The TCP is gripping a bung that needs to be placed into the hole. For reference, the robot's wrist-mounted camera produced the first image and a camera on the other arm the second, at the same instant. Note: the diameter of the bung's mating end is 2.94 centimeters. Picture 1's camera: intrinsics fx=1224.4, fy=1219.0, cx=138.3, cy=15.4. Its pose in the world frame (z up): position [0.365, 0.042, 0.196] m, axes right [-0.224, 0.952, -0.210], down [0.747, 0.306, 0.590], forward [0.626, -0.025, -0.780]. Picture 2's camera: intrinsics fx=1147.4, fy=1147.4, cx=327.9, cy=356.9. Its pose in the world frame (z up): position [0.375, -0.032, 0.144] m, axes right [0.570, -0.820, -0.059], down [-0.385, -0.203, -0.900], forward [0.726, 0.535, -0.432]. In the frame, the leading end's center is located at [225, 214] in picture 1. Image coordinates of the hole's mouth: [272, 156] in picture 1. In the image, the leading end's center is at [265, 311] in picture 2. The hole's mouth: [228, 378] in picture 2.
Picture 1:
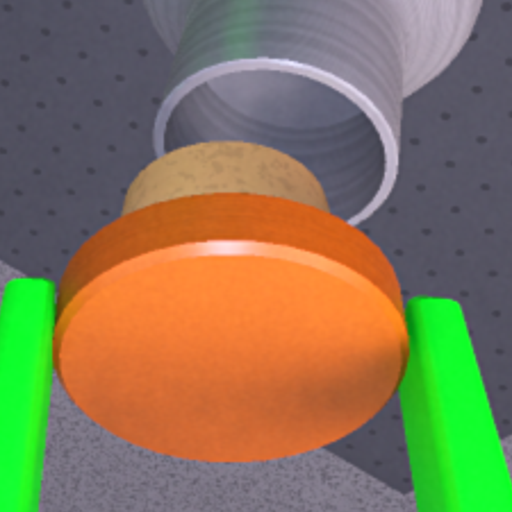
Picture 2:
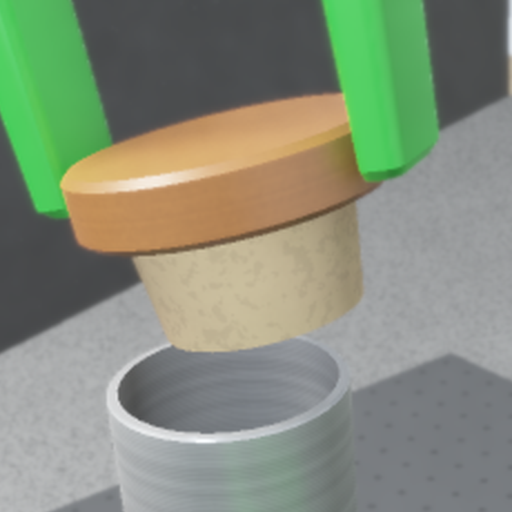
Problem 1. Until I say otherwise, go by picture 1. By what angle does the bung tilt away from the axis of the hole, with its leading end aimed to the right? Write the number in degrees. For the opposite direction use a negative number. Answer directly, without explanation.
-10
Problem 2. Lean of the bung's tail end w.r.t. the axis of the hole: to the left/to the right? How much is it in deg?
right, 10 degrees
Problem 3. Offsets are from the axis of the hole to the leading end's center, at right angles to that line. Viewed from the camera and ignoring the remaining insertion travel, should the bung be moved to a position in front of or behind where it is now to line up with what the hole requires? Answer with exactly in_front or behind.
in_front
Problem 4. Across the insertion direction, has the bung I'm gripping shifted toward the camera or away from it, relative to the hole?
It has shifted away from the camera.
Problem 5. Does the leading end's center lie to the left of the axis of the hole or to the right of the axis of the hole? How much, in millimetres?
left, 4.6 mm
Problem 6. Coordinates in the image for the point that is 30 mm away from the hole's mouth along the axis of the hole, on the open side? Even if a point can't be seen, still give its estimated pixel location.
[240, 332]
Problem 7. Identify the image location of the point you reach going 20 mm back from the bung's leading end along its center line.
[228, 340]
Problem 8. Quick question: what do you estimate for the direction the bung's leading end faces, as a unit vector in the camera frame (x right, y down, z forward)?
[0.03, -0.62, 0.79]
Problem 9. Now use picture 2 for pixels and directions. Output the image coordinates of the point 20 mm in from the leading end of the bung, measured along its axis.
[227, 163]
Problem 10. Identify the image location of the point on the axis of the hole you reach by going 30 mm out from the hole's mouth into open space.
[205, 161]
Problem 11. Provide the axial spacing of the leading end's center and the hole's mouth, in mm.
9.2 mm
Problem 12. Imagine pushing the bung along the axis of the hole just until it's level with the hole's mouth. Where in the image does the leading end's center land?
[270, 373]
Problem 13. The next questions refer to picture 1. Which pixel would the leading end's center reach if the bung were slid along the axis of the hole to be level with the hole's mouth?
[235, 166]
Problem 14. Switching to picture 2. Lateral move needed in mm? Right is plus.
-5.7 mm
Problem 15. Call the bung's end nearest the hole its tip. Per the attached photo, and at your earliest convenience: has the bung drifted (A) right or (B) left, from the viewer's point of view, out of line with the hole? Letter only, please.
A
